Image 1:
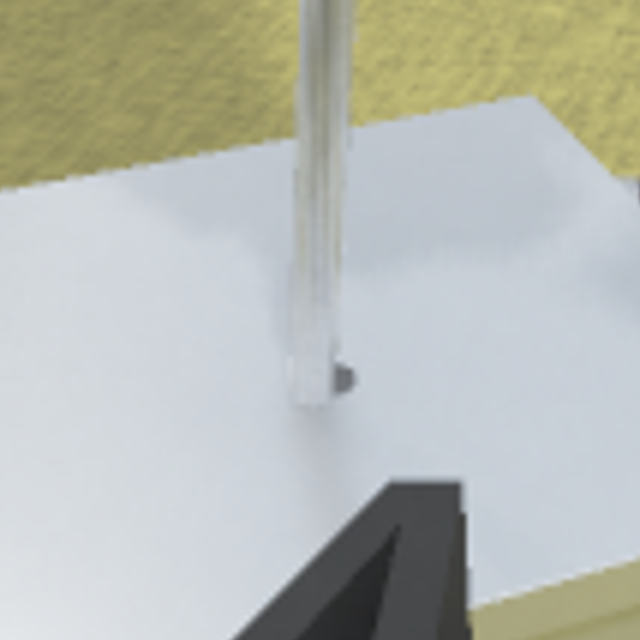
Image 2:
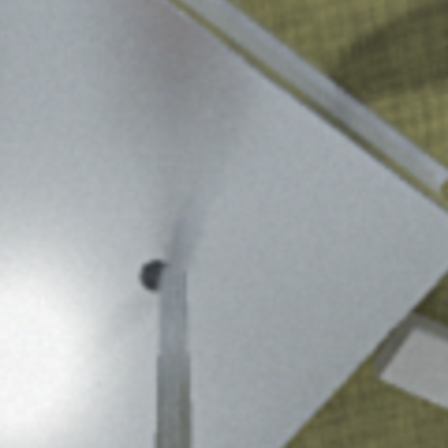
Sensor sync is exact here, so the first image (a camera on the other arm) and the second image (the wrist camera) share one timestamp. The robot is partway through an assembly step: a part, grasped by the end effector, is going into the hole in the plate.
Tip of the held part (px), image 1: x=310, y=391
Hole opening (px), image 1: x=327, y=379
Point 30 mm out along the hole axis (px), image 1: x=310, y=154
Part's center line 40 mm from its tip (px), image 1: x=324, y=92
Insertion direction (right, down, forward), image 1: [-0.03, 0.76, 0.65]
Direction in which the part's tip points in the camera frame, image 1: [-0.14, 0.70, 0.70]
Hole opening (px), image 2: x=156, y=276
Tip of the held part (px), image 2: x=173, y=276
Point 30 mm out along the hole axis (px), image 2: x=153, y=355
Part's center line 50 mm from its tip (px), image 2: x=173, y=387
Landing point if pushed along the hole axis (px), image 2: x=173, y=275
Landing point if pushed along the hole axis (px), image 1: x=311, y=394
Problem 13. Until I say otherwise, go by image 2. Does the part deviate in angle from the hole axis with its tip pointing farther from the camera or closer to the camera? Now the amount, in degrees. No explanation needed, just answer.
Farther, 7°
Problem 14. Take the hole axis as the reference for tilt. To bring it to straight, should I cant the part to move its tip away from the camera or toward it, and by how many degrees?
Tip toward the camera, 7°
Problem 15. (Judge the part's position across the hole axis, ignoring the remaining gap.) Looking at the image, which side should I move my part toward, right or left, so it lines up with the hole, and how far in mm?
Left, 3.5 mm
